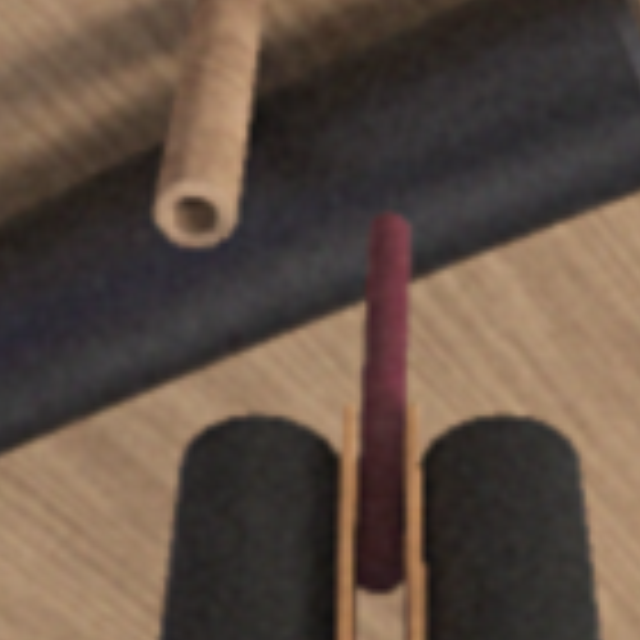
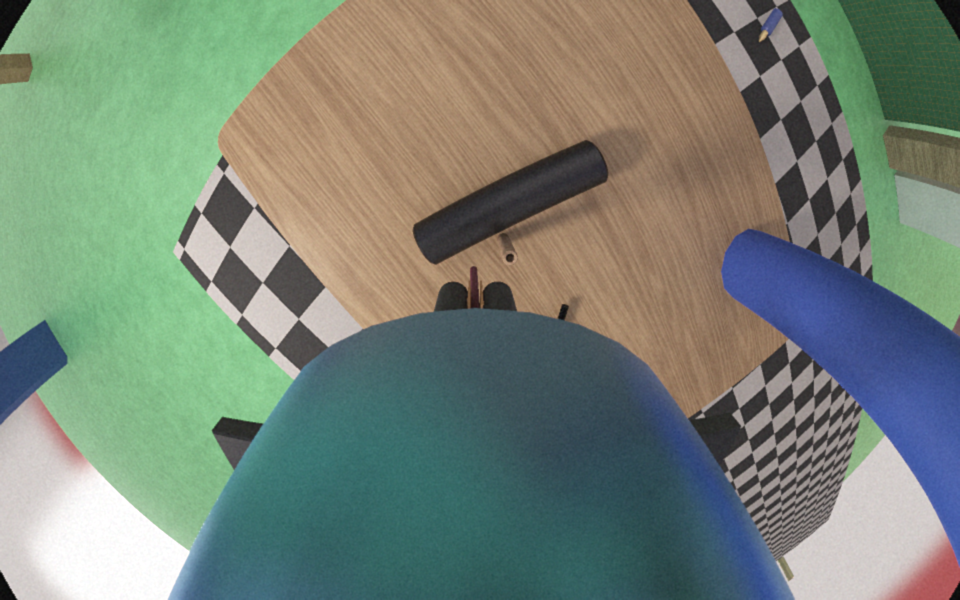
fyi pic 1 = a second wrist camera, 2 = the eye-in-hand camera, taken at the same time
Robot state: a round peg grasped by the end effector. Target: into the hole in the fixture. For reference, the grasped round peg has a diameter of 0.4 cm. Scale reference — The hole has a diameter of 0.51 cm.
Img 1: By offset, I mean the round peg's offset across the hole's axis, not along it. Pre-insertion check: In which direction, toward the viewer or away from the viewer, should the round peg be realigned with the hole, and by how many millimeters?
Away from the viewer, 6.2 mm

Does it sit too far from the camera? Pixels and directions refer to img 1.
No.

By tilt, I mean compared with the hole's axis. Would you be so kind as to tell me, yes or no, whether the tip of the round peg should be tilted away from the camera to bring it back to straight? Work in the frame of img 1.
No

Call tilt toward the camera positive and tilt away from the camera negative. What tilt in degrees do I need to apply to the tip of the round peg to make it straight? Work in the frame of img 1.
+5°

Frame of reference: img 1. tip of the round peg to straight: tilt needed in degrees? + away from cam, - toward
-5°

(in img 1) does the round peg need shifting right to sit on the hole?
no

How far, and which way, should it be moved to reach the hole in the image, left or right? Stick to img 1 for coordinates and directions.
20.2 mm left

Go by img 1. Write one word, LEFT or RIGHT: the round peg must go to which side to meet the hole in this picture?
LEFT

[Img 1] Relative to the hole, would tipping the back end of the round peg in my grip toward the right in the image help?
Yes

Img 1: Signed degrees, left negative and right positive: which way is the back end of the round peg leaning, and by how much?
-2°

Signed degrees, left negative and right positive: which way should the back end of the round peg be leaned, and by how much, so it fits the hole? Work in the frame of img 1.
+2°
